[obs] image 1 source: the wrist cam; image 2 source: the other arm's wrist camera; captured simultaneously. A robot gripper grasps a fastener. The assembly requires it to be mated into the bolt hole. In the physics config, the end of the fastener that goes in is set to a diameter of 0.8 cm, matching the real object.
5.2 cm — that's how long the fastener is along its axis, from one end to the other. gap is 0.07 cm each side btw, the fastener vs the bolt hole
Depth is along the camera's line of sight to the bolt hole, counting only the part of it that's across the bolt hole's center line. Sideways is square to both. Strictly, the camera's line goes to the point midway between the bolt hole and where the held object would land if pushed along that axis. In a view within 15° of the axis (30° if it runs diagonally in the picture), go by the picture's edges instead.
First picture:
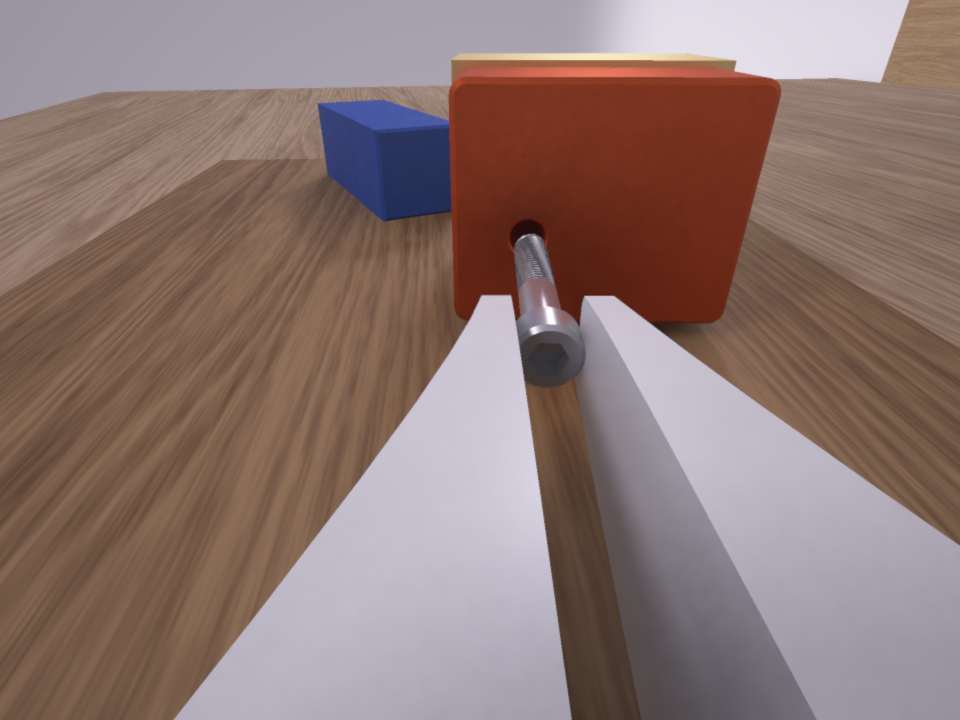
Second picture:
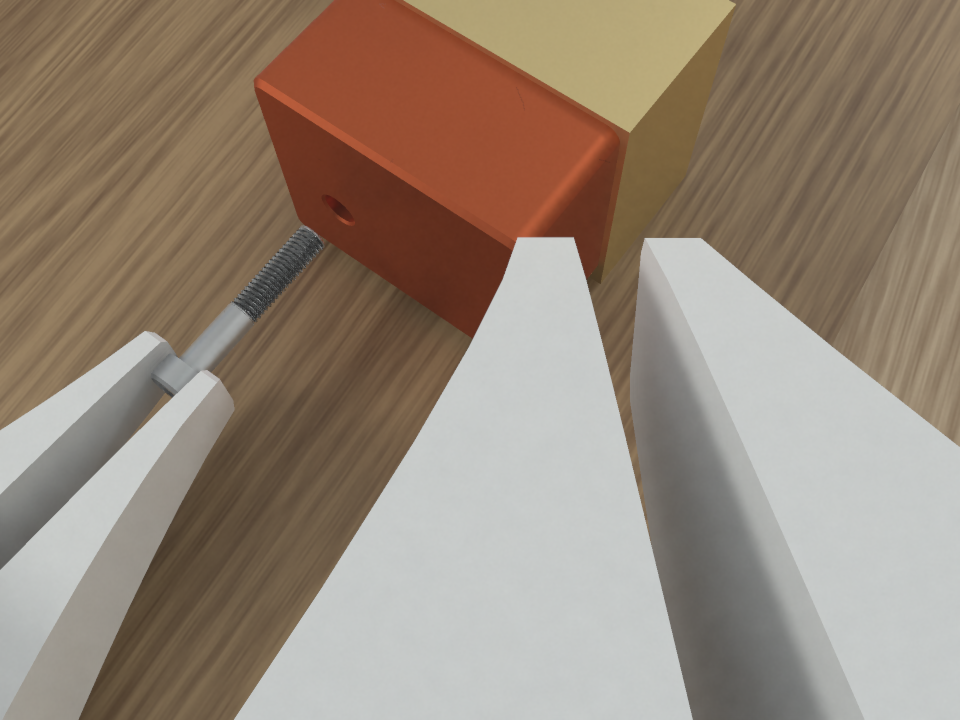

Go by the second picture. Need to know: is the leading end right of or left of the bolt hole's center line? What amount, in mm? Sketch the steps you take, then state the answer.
Leading end at (313, 236), bolt hole at (338, 210)
Gap along the axis ≈ 9.5 mm
Pushed straight in, it lands at (338, 209)
Its miss has a component of 0.7 px left
Scale that way ≈ 4.07 px/mm
Offset = 0.7 / 4.07 = 0.2 mm
Answer: Left, 0.2 mm
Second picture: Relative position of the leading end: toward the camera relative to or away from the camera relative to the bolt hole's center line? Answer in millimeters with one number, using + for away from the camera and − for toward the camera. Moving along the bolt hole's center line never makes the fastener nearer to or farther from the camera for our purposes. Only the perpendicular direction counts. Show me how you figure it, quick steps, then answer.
The second picture: leading end at (313, 236), bolt hole at (338, 210)
The first picture: leading end at (530, 249), bolt hole at (527, 238)
Let g be the gap along the axis, d the offset away from the second picture's camera, and s the offset to the right in the second picture
s ≈ -0.2 mm
In the second picture it looks 8.9 mm out along the axis: 0.95 g + 0.33 d = 8.9
In the first picture it looks 2.7 mm out along the axis: 0.33 g + 0.75 d + 0.58 s = 2.7
Solving: g = 9.5 mm, d = -0.4 mm
Answer: -0.4
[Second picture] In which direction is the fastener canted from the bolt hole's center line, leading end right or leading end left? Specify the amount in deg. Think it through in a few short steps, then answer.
Leading end at (313, 236)
50 mm back along its center line: (174, 387)
If it were straight, that would be at (173, 386)
The difference has a component of 1.2 px right
At about 4.39 px/mm, that's 1.2 / 4.39 = 0.3 mm
Its rear end leans asin(0.3 / 50) = 0° that way
Answer: 0°
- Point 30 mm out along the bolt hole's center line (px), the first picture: (534, 285)
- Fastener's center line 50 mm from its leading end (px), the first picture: (547, 354)
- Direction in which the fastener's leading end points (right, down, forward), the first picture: [0.02, -0.52, 0.85]
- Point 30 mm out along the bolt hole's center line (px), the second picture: (258, 296)
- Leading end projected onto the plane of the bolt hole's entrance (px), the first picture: (528, 236)
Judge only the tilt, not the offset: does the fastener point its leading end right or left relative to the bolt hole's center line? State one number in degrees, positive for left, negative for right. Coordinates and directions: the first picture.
0
